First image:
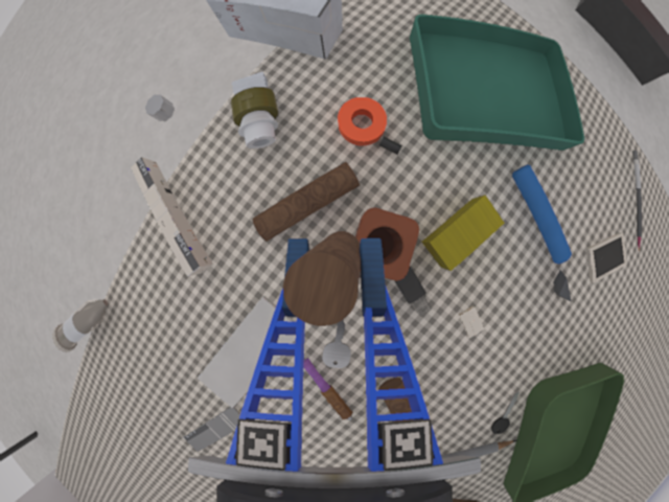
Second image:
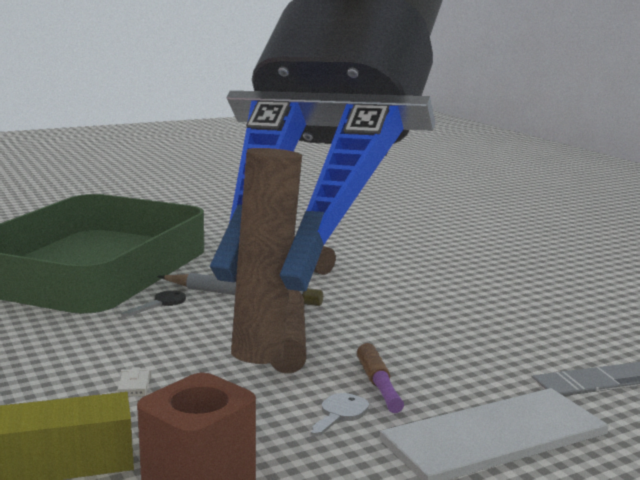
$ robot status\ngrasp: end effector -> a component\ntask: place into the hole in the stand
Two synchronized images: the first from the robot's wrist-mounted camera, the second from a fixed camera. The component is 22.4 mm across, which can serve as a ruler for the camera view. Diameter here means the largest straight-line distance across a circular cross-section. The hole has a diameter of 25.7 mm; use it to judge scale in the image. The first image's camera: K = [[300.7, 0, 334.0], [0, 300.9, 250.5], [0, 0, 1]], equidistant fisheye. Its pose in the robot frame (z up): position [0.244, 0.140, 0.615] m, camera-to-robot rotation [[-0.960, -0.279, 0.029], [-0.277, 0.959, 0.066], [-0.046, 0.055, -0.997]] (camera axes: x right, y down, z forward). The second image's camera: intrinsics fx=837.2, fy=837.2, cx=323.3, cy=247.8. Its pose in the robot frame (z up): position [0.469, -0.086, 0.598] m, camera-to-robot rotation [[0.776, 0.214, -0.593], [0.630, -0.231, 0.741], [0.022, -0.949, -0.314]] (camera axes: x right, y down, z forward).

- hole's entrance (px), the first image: [384, 245]
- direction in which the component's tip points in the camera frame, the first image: [0.10, -0.14, 0.99]
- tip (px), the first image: [341, 250]
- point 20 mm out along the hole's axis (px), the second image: [198, 357]
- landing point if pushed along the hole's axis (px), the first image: [342, 248]
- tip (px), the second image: [257, 353]
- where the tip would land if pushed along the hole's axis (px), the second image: [257, 409]
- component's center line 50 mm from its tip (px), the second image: [266, 240]
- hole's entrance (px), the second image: [199, 398]
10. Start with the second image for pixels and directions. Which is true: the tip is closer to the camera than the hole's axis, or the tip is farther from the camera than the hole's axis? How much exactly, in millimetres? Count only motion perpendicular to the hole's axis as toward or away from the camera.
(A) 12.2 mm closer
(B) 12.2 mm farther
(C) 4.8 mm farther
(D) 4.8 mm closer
A
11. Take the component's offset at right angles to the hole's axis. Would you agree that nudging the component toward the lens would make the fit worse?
Yes
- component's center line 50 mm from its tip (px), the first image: [332, 267]
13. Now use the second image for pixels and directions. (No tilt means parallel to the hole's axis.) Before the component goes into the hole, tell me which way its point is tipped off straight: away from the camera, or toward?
Toward
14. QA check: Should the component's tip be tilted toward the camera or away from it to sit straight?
The tip should be tilted 2.8° away from the camera.
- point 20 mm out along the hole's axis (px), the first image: [388, 246]
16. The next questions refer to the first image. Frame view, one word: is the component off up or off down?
down
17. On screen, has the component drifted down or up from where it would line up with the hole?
Down
